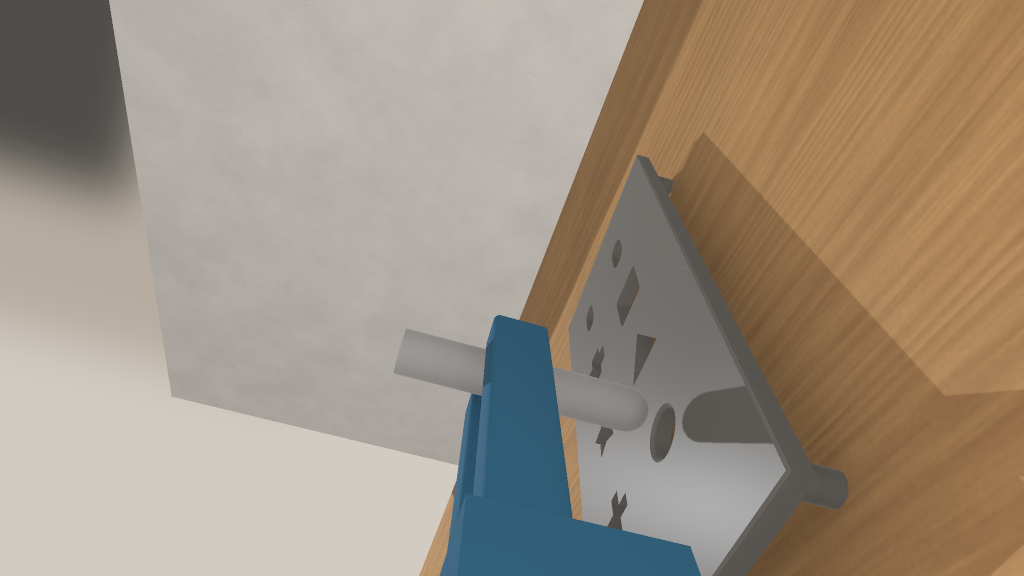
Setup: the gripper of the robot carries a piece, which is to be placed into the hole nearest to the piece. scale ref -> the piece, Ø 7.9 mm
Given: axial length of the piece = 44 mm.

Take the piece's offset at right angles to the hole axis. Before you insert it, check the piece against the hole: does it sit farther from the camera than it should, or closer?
Closer

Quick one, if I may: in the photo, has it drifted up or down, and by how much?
Up, 2.4 mm
